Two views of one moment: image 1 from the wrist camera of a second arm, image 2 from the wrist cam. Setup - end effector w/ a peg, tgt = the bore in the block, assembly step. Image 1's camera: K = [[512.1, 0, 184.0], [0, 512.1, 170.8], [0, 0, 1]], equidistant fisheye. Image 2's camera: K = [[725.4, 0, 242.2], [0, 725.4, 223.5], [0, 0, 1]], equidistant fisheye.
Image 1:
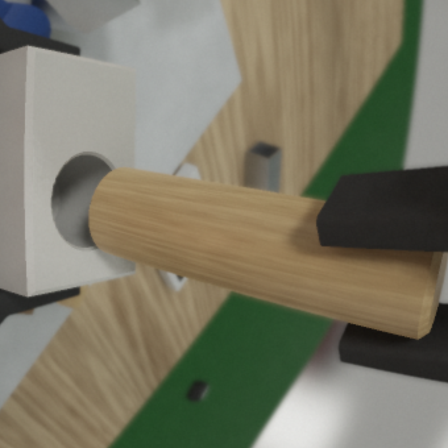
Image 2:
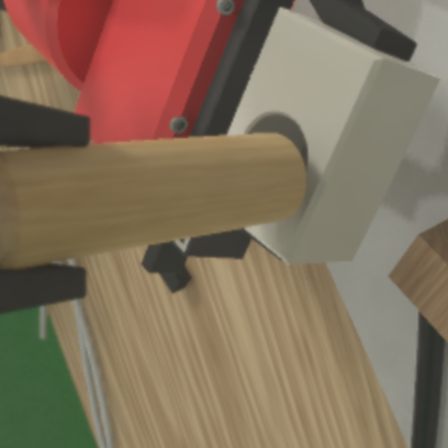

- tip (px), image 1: (116, 209)
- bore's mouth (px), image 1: (89, 201)
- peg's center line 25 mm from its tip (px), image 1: (218, 234)
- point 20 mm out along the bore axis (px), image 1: (166, 205)
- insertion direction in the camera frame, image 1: [-0.80, 0.00, 0.60]
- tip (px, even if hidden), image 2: (276, 176)
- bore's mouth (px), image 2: (271, 158)
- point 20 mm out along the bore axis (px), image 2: (202, 150)
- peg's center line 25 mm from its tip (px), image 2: (184, 187)
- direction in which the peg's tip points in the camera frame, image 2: [0.71, -0.13, 0.69]
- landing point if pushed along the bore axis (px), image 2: (284, 177)
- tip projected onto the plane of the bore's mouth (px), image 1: (108, 209)
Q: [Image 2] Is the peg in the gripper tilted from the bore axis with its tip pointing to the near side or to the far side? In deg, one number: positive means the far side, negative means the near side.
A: -1.4
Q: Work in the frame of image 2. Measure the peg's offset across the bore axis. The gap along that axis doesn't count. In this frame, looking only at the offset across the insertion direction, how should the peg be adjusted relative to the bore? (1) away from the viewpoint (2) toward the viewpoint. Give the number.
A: 1
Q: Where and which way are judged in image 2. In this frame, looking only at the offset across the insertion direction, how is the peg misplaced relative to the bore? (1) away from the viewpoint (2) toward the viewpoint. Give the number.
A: 2
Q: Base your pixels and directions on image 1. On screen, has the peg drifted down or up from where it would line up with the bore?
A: Down
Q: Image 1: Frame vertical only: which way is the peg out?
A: Toward the bottom
